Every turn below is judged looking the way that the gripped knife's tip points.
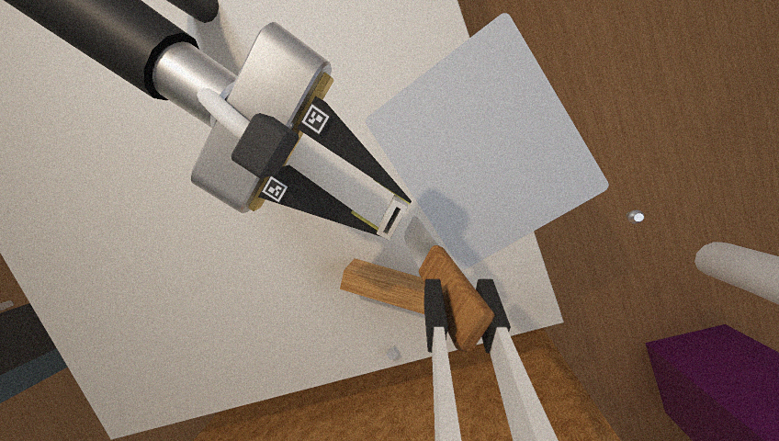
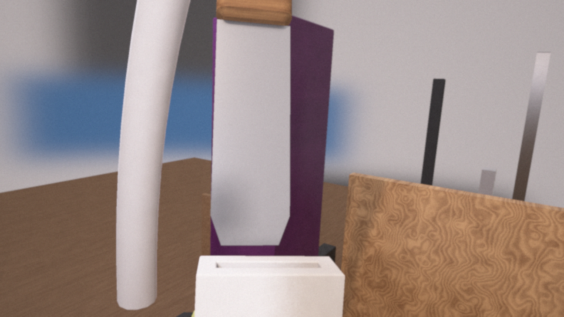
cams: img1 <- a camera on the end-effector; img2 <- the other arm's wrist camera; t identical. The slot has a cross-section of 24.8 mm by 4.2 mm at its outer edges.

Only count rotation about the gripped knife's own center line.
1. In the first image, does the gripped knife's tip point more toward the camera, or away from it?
away
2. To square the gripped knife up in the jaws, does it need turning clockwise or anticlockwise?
anticlockwise
